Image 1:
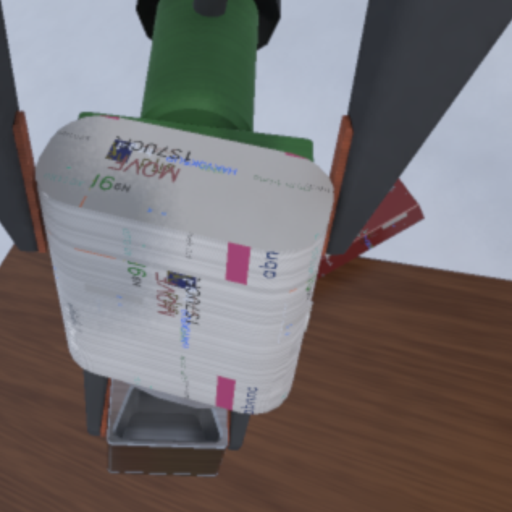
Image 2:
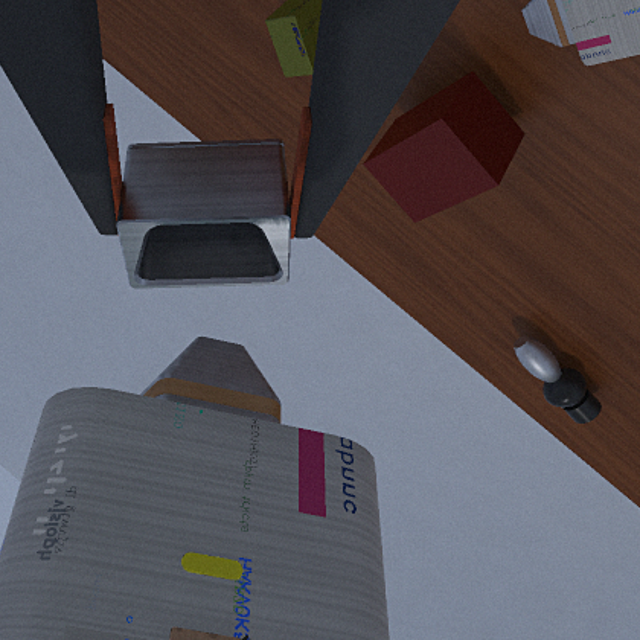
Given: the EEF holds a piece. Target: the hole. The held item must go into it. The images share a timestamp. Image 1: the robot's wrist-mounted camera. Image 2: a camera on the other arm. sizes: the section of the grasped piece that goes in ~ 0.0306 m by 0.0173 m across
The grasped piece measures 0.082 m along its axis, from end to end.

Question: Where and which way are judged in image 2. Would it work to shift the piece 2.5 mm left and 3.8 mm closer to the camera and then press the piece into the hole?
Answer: Not yet. Swing the piece's rear end 5° right and 3° farther from the camera, pivoting on its leading end. Roll it 16° counterclockwise, as seen from its rear end. Then make that move, and push it straight in.
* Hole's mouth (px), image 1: [168, 410]
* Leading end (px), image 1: [181, 391]
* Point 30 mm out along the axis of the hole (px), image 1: [175, 363]
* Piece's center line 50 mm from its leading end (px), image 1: [182, 280]
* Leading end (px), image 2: [217, 351]
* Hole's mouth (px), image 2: [206, 255]
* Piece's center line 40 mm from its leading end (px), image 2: [195, 560]
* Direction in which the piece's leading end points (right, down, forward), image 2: [0.08, -0.68, 0.73]
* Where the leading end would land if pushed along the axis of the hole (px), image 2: [217, 266]
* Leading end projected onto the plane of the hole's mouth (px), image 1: [175, 423]
